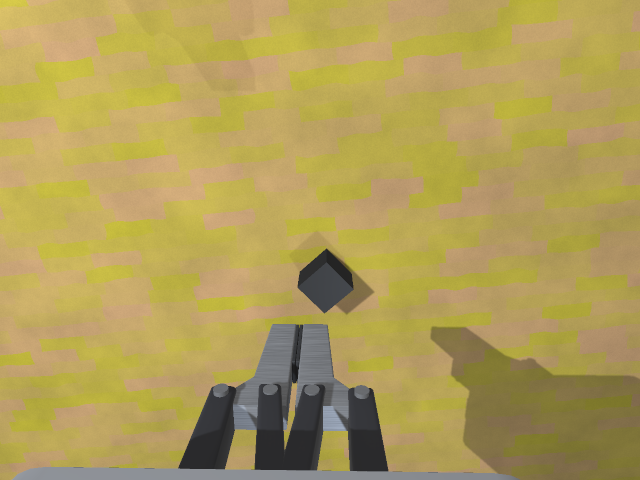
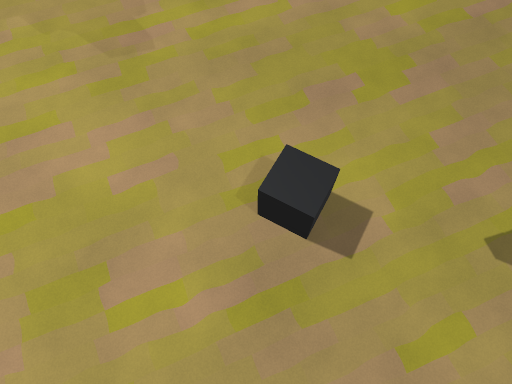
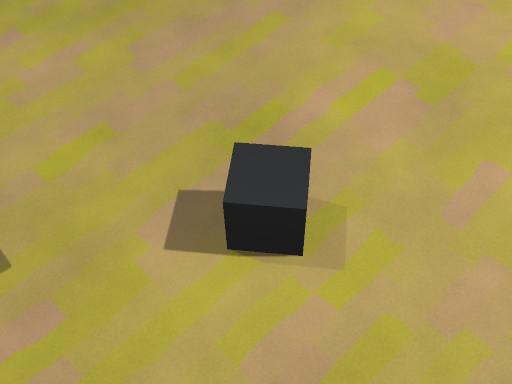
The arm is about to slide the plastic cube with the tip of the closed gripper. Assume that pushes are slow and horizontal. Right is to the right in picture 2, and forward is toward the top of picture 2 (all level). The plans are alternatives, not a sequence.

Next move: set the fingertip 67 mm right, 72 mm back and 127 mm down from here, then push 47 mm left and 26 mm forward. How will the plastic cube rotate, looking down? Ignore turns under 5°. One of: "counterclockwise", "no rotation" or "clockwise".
clockwise

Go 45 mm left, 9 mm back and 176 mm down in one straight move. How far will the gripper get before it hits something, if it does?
About 155 mm

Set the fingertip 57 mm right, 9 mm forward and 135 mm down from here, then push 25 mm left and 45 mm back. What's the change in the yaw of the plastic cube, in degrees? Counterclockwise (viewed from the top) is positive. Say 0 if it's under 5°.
-40
